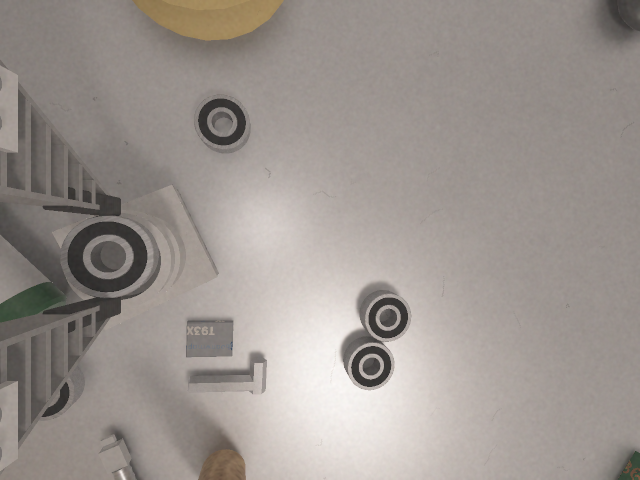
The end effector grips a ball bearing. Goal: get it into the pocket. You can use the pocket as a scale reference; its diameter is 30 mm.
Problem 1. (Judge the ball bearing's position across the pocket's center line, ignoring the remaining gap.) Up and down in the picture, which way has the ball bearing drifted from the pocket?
Up
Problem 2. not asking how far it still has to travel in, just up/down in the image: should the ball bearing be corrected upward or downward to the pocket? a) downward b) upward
a
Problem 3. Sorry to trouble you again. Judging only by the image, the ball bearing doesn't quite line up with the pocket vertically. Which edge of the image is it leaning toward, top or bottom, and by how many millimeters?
Top, 2 mm
